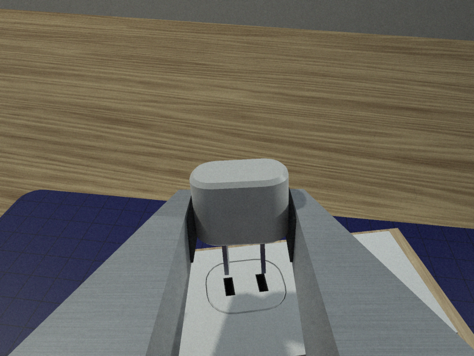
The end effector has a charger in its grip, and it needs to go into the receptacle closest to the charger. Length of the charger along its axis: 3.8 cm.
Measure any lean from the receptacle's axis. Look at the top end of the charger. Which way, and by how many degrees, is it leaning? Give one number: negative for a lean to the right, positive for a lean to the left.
+4.5°
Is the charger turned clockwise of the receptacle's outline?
Yes.
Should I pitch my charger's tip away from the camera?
Yes.
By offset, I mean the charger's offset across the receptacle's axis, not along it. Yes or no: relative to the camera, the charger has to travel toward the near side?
No
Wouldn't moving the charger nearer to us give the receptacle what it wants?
No
